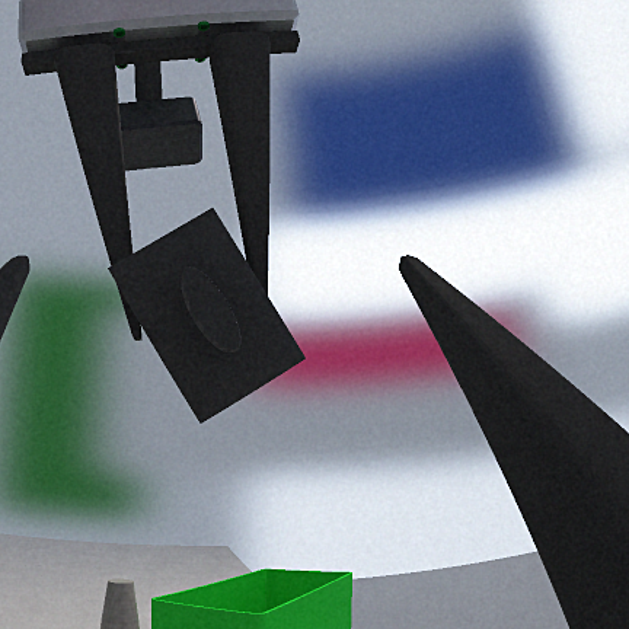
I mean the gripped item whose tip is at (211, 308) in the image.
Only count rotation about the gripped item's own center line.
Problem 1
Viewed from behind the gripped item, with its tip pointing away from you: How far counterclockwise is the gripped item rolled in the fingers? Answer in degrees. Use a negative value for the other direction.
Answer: -24

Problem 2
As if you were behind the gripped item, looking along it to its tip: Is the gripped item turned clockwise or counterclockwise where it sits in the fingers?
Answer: Clockwise
